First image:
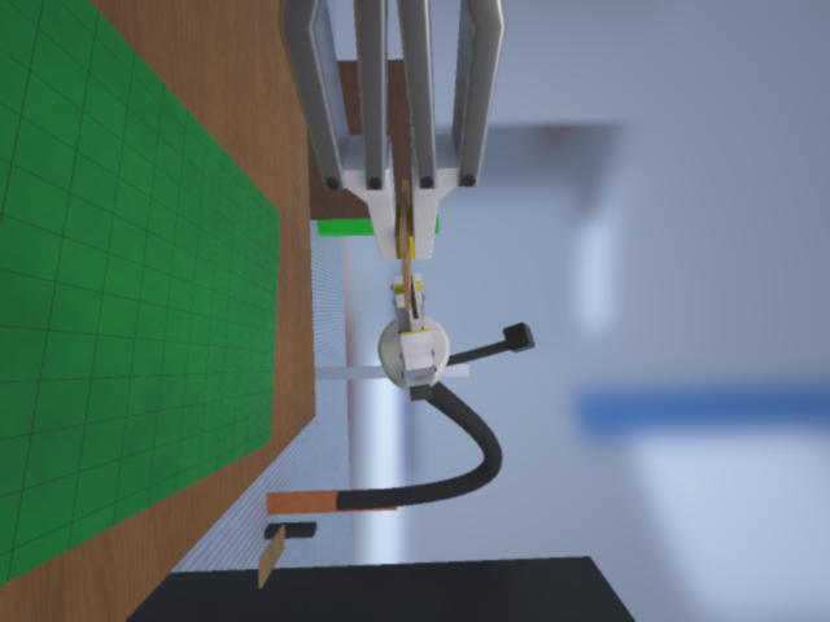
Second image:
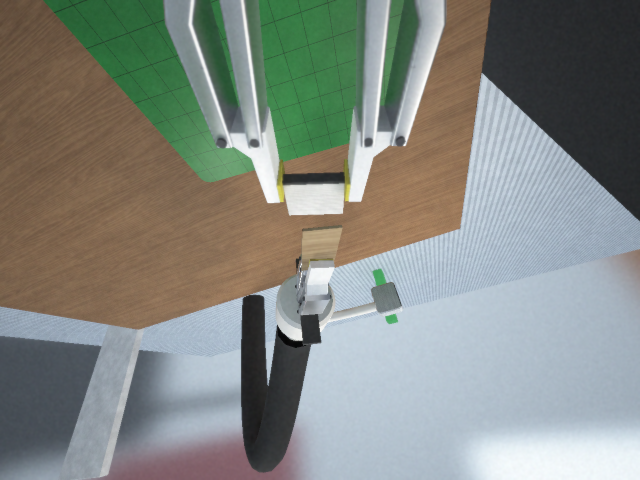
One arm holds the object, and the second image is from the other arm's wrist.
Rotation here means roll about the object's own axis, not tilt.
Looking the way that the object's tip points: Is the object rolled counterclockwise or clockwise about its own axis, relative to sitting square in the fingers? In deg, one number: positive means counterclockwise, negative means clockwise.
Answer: -2.6

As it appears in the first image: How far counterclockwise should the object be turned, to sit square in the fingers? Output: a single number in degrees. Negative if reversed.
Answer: 2.6

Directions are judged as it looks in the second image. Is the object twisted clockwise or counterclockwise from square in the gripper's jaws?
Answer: counterclockwise
